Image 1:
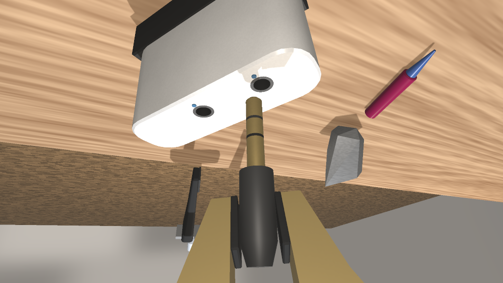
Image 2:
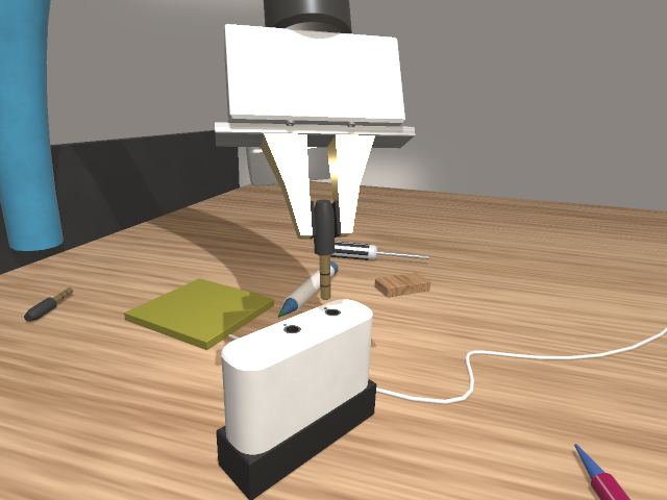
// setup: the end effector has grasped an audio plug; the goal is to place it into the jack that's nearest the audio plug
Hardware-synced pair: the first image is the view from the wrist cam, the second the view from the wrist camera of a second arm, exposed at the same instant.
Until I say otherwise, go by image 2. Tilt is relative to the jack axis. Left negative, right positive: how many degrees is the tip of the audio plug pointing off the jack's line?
3°
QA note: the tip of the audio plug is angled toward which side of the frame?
Right
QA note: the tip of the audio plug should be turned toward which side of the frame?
Left
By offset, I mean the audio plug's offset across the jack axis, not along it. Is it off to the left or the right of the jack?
left
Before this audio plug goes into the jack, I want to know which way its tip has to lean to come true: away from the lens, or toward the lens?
Toward the lens
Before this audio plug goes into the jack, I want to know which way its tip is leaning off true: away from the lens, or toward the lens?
Away from the lens
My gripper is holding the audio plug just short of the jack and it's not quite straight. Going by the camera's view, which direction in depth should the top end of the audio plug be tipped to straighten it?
Away from the camera
